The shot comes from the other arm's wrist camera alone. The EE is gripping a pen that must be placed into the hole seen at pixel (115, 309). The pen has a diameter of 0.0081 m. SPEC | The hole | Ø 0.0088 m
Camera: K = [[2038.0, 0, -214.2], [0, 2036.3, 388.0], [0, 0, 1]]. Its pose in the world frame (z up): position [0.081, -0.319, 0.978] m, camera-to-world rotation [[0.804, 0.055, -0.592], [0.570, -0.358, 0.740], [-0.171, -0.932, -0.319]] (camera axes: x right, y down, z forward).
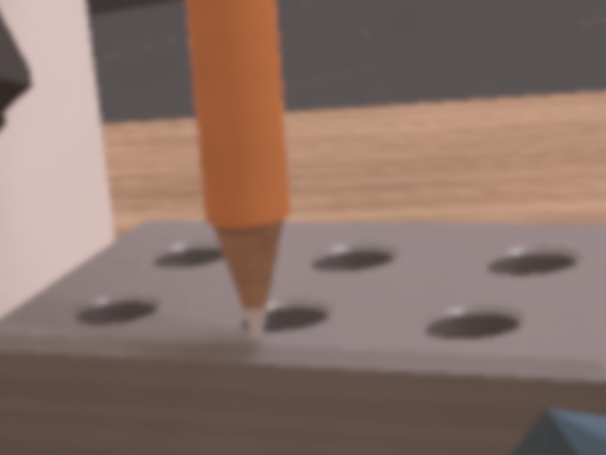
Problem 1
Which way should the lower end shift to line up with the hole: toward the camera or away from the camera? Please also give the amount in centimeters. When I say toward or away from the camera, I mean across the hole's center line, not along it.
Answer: away, 1.7 cm

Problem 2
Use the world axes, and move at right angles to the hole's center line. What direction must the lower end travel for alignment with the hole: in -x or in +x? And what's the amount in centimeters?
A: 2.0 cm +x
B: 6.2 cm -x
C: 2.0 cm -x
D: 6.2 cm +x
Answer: C

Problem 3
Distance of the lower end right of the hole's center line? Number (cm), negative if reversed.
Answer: 1.4

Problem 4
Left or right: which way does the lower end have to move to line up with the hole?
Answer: left

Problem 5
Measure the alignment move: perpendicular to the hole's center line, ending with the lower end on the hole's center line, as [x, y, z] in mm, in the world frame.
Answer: [-20.3, 9.3, 0.0]

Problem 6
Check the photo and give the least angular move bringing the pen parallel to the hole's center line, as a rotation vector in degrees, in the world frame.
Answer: [2, 0, 0]

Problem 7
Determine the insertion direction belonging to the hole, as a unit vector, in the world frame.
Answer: [0.00, 0.00, -1.00]

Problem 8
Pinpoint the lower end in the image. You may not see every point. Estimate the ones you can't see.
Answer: [257, 336]

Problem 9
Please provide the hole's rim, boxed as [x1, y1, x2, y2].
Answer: [74, 296, 156, 323]

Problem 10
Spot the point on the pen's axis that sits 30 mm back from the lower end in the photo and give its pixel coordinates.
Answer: [232, 32]

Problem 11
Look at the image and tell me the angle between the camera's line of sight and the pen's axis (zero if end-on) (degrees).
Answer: 73 degrees

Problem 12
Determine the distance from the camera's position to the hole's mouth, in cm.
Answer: 22.3 cm

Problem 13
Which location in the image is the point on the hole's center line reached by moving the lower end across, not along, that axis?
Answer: [113, 299]

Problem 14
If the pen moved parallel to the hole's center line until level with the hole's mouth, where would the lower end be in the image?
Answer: [258, 347]
